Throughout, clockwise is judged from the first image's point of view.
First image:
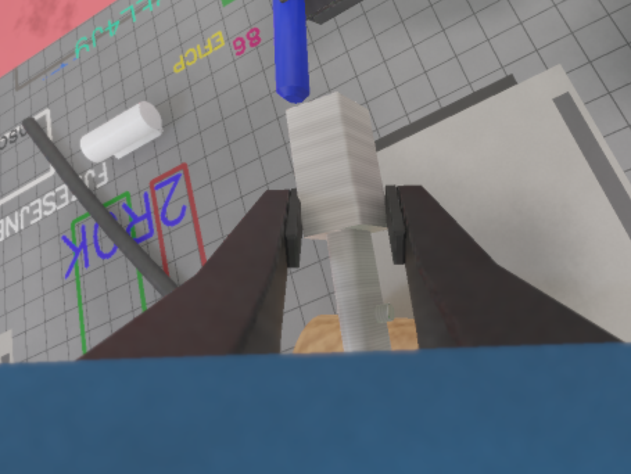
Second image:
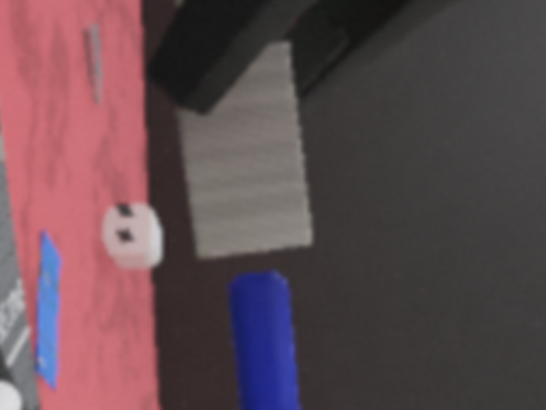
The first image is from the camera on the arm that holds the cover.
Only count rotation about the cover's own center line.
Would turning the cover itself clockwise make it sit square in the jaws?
Yes

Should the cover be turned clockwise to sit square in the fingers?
Yes
